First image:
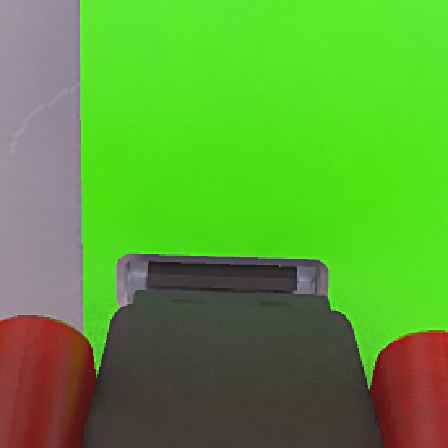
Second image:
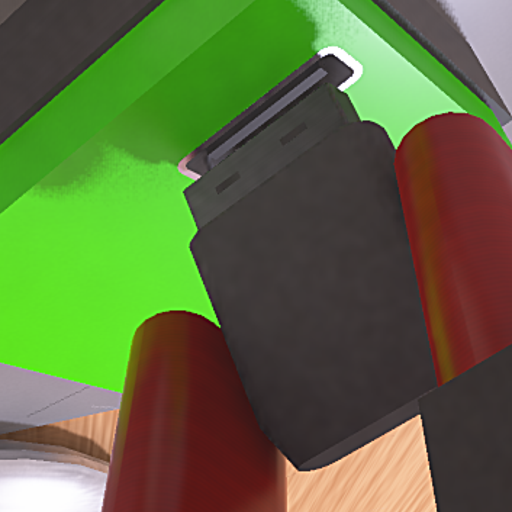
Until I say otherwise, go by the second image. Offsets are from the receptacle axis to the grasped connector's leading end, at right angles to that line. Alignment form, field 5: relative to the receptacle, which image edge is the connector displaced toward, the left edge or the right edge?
Left edge

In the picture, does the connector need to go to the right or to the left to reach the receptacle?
It needs to go to the right.

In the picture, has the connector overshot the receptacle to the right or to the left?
It has overshot to the left.

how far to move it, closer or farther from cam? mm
farther, 1 mm

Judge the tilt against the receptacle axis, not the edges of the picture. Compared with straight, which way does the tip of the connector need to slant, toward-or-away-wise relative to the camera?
Away from the camera

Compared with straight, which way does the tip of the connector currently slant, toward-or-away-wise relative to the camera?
Toward the camera

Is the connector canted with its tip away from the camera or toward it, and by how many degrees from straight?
Tip toward the camera, 8°

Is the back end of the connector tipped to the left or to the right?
right

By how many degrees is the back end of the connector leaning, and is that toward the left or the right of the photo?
3°, toward the right.
